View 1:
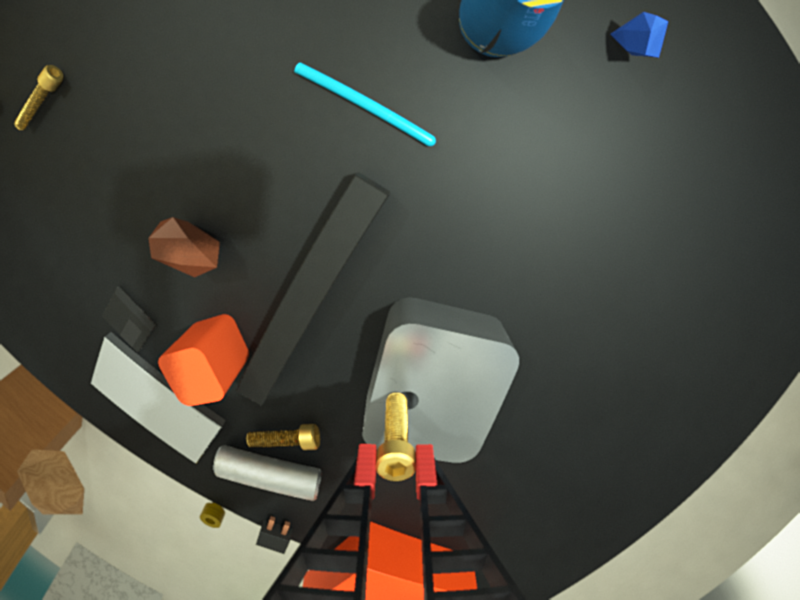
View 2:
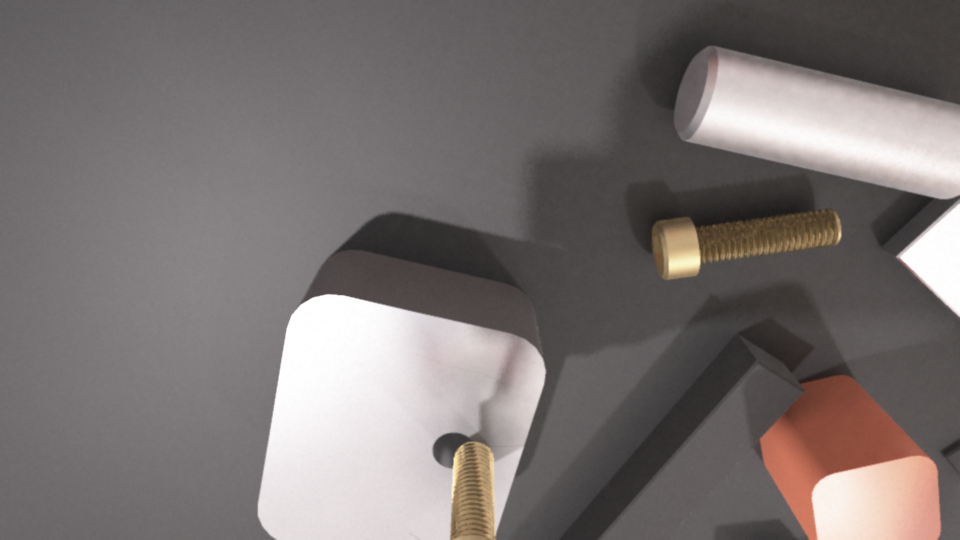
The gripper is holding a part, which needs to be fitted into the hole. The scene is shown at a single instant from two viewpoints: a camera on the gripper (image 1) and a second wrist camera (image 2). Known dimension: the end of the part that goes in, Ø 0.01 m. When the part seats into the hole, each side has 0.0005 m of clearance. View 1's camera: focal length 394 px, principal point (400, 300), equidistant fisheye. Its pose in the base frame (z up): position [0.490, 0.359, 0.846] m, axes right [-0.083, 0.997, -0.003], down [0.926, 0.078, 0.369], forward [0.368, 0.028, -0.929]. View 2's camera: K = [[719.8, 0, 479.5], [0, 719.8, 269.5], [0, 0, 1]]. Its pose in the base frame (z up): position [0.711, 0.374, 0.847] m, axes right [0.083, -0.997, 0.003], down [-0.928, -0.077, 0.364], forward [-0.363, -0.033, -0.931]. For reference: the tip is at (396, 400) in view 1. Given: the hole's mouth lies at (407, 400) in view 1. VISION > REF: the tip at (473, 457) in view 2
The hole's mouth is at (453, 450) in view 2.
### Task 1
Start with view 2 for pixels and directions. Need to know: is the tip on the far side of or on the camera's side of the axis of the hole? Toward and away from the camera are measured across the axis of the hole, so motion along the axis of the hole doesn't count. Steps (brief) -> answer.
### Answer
View 2: tip at (473, 457), hole at (453, 450)
View 1: tip at (396, 400), hole at (407, 400)
Let g be the gap along the axis, d the offset away from view 2's camera, and s the offset to the right in view 2
s ≈ 5.1 mm
In view 2 it looks 1.3 mm out along the axis: 0.58 g + 0.81 d - 0.02 s = 1.3
In view 1 it looks 0.0 mm out along the axis: 0.59 g - 0.8 d - 0.05 s = 0.0
Solving: g = 1.4 mm, d = 0.7 mm
So: far side
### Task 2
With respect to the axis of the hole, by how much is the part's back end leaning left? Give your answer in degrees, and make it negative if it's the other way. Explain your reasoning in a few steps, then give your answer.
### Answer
Tip at (473, 457)
20 mm back along its center line: (473, 510)
If it were straight, that would be at (473, 510)
The difference has a component of 0.2 px left
At about 4.41 px/mm, that's 0.2 / 4.41 = 0.0 mm
Its back end leans asin(0.0 / 20) = 0° that way
So: 0
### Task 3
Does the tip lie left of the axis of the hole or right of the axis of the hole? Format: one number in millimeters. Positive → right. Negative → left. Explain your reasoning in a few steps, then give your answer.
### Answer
Tip at (473, 457), hole at (453, 450)
Gap along the axis ≈ 1.4 mm
Pushed straight in, it lands at (473, 453)
Its miss has a component of 19.9 px right
Scale that way ≈ 3.93 px/mm
Offset = 19.9 / 3.93 = 5.1 mm
So: +5.1
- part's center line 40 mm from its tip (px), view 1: (395, 460)
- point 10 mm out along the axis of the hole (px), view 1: (407, 413)
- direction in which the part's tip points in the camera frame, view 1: [0.00, -0.37, 0.93]
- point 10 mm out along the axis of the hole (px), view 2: (452, 475)
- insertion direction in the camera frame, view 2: [0.00, -0.36, 0.93]
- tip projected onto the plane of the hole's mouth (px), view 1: (396, 399)
